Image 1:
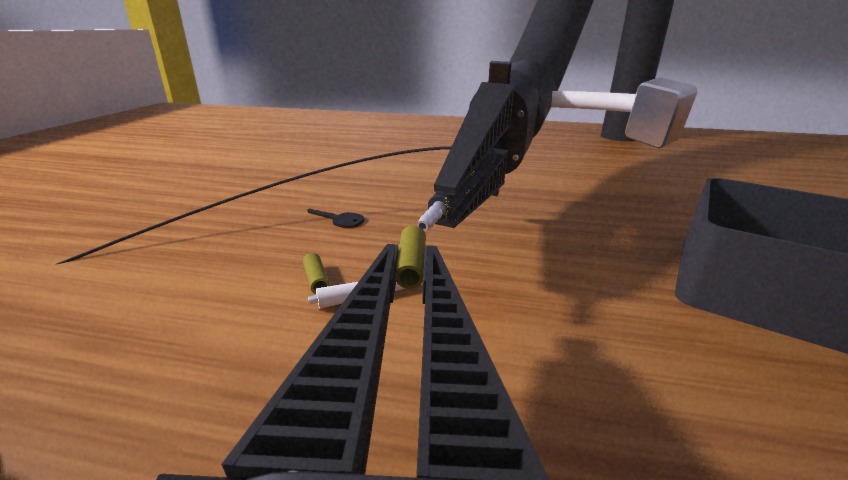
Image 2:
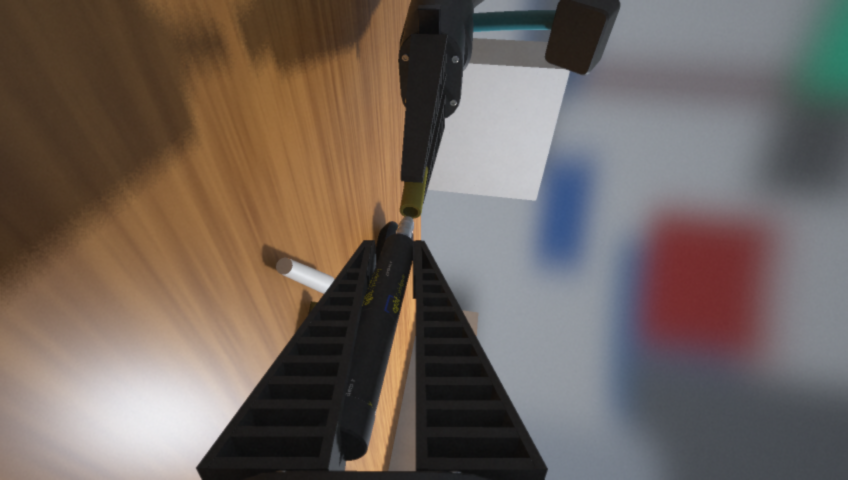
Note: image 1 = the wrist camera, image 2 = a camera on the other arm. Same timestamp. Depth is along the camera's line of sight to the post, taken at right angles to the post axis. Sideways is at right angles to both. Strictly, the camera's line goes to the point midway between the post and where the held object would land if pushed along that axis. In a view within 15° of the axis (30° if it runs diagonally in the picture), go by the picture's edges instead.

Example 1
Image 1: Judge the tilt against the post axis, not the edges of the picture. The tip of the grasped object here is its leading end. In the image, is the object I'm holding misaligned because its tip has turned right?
No
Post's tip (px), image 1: (422, 226)
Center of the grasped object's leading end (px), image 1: (413, 236)
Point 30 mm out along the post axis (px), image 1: (395, 255)
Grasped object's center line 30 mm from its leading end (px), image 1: (409, 272)
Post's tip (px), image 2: (407, 221)
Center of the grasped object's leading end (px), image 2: (410, 211)
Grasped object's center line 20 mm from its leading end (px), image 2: (414, 185)
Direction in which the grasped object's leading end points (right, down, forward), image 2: [-0.11, 0.79, -0.60]
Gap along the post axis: 10.7 mm
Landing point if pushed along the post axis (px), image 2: (407, 221)
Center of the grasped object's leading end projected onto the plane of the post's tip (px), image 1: (422, 226)

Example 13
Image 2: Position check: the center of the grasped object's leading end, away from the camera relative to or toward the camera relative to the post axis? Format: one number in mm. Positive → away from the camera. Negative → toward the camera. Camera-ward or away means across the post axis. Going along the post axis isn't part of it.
+0.1
